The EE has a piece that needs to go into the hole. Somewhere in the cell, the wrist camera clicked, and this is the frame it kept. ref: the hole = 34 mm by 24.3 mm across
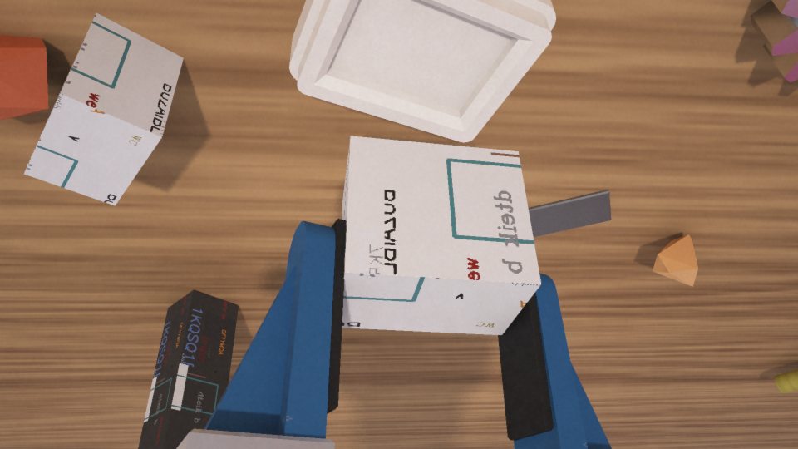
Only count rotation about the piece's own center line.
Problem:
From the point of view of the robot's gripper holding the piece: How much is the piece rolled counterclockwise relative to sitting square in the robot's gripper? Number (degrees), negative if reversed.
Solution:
16.3
